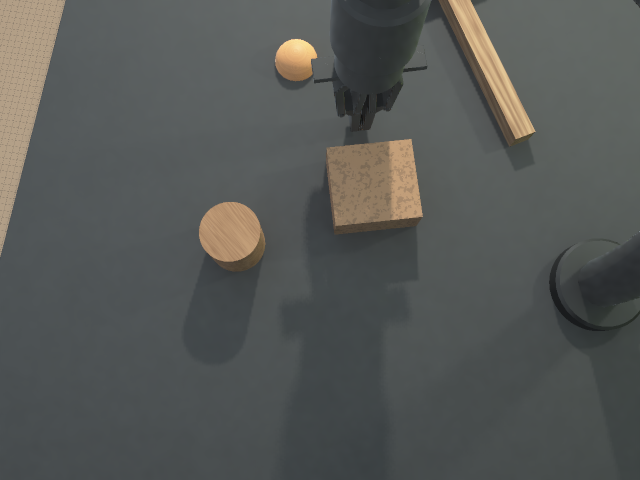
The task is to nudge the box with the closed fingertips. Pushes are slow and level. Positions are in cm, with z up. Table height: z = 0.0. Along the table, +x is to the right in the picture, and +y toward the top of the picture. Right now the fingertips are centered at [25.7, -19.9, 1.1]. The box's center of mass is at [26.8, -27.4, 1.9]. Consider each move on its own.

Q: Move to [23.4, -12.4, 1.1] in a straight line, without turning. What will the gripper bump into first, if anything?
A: Nothing

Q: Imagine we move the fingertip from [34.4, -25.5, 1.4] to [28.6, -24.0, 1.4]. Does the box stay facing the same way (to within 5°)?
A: No.

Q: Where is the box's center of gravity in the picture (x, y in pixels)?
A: [372, 187]
